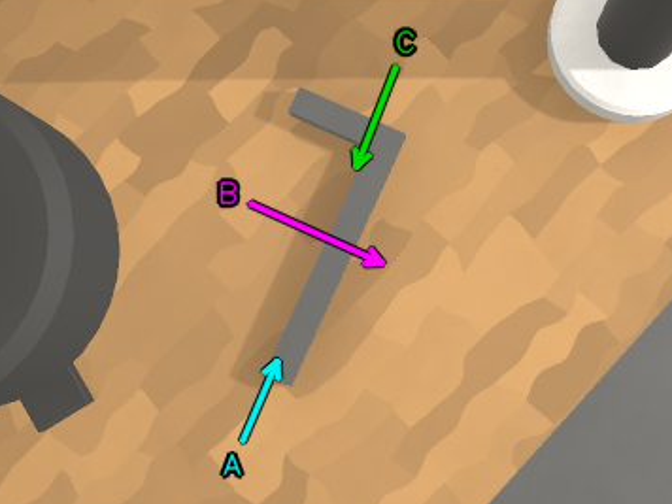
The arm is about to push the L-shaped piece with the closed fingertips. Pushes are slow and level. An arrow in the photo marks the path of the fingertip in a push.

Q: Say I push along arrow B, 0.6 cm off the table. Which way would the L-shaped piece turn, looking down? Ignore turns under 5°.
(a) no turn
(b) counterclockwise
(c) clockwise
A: b
